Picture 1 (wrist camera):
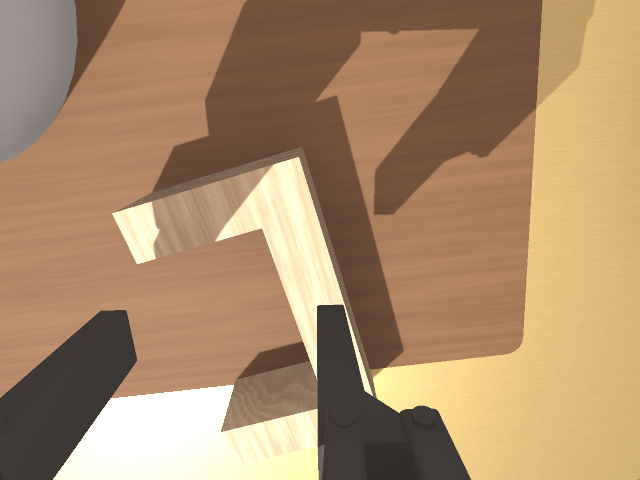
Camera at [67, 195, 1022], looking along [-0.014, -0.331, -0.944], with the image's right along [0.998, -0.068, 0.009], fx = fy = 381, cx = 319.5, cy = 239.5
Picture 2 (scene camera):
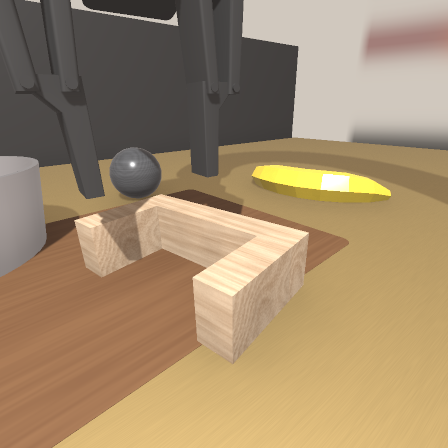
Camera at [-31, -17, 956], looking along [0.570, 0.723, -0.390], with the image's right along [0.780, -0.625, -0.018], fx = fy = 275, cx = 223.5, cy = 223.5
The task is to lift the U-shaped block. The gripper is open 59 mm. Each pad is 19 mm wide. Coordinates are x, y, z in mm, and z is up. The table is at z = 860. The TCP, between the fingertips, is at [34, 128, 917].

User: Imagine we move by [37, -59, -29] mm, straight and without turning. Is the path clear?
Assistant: No.
